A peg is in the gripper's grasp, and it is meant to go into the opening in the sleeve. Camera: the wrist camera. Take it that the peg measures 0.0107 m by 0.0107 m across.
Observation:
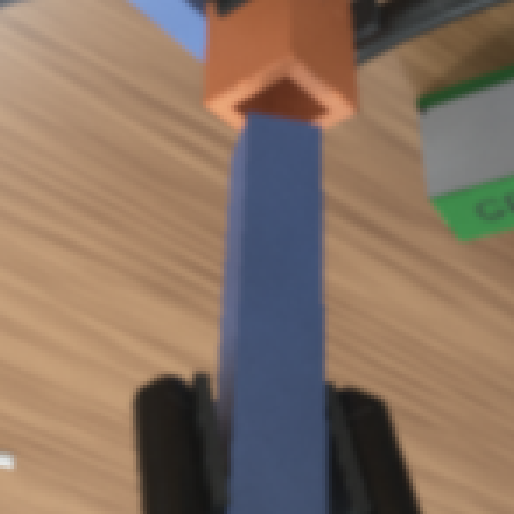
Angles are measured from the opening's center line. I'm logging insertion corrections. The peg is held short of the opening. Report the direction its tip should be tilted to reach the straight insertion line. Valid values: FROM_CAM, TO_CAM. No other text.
TO_CAM
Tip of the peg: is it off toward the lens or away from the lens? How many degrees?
Away from the lens, 3°
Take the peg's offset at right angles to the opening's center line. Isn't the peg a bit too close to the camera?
Yes
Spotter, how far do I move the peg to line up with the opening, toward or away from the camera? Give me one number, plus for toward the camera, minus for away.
-2.6 mm
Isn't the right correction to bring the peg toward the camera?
No
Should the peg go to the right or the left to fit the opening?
It should go to the right.
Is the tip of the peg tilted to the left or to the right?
The tip is tilted to the right.
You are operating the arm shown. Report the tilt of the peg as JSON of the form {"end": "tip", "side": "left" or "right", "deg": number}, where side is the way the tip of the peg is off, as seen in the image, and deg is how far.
{"end": "tip", "side": "right", "deg": 2}
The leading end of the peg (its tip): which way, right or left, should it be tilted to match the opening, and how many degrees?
Left, 2°
